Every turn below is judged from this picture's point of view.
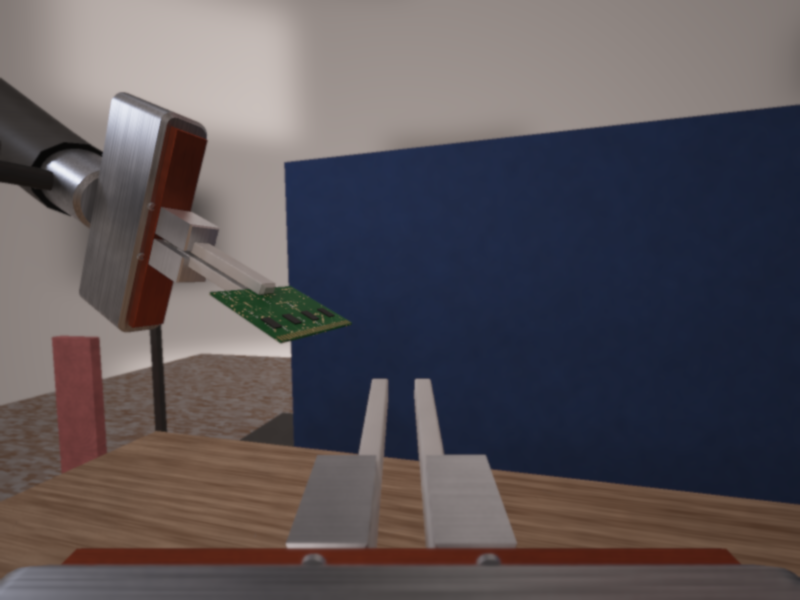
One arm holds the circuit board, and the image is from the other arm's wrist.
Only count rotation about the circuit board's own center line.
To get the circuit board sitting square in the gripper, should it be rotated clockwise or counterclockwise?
clockwise
